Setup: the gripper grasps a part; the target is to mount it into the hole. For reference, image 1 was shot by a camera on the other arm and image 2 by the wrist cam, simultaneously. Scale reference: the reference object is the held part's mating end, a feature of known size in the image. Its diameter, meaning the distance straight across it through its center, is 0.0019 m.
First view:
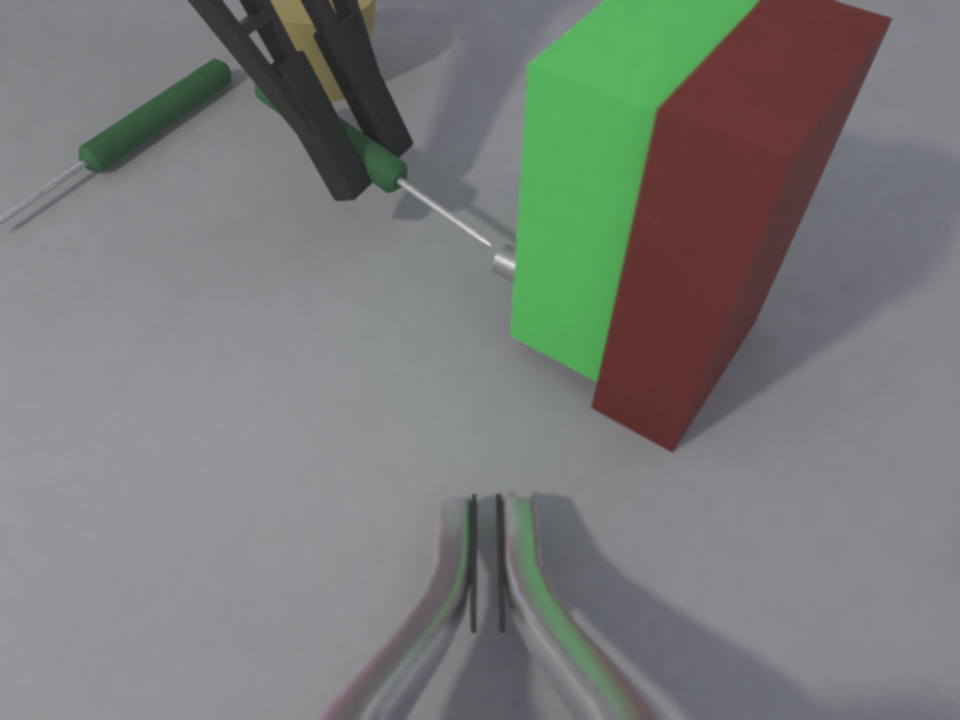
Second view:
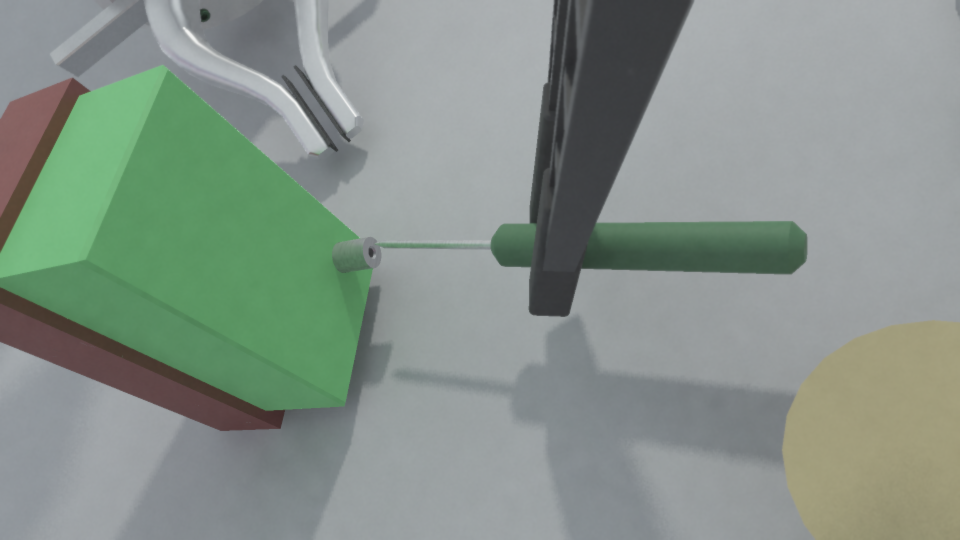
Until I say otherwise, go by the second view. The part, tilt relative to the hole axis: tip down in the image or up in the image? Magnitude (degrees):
Up, 8°
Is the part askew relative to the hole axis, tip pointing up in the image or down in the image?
Up
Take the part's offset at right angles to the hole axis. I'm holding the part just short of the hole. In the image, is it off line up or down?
up
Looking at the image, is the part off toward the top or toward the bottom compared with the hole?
It's off toward the top of the image.
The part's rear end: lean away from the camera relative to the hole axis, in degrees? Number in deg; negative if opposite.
-6
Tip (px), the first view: [491, 246]
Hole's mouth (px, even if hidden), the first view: [501, 258]
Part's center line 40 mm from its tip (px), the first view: [375, 163]
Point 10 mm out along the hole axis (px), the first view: [464, 240]
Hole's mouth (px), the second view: [372, 252]
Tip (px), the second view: [374, 243]
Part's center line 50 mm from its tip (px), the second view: [585, 245]
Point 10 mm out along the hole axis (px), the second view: [409, 246]
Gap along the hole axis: 2.4 mm
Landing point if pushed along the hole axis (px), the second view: [365, 245]
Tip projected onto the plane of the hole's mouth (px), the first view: [500, 250]
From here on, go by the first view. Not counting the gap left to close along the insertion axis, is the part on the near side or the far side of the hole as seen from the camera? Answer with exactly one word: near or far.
near
